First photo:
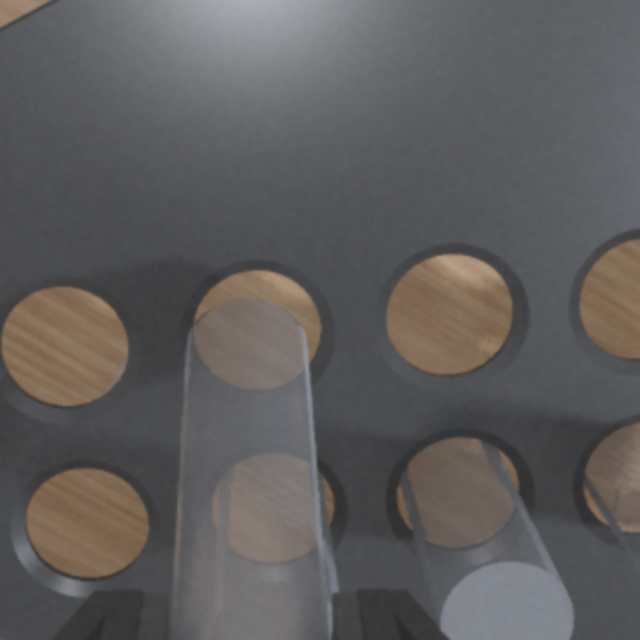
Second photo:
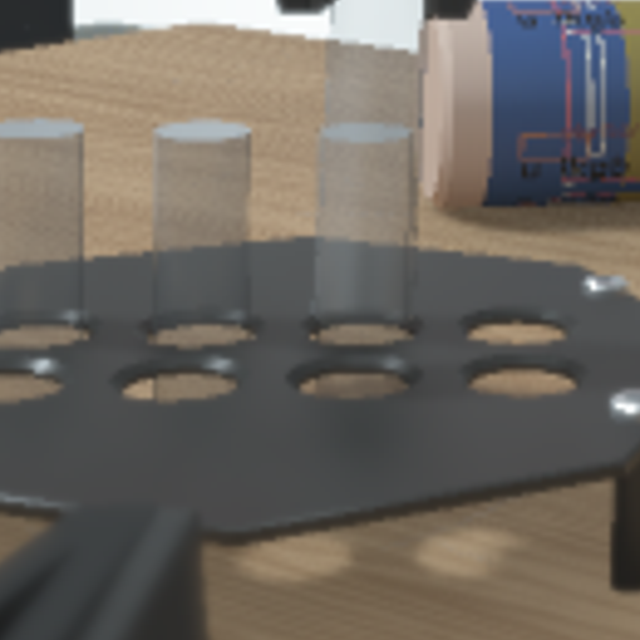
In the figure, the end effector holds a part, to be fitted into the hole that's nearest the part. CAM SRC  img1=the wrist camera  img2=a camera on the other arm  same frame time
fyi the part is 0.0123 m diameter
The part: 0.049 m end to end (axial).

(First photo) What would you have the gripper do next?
Swing the part's tail end 19° closer to the camera, pivoting on its leading end. Shift the part 1 mm right and 2 mm farther from the camera. Then push it straight in.

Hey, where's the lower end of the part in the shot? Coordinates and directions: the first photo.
[246, 342]

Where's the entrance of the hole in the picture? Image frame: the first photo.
[257, 335]

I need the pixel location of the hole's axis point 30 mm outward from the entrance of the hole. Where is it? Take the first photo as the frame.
[258, 440]

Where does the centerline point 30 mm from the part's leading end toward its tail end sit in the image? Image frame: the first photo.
[249, 559]

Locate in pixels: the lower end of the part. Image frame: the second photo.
[363, 322]

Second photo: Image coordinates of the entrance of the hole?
[354, 375]

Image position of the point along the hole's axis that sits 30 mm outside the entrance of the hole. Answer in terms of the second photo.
[359, 143]

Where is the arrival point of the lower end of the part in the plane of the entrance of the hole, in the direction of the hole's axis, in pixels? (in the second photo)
[361, 379]

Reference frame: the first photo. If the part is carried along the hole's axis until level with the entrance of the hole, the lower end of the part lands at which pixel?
[247, 321]

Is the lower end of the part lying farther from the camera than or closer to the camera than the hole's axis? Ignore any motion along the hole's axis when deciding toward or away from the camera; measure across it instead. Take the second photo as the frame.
closer
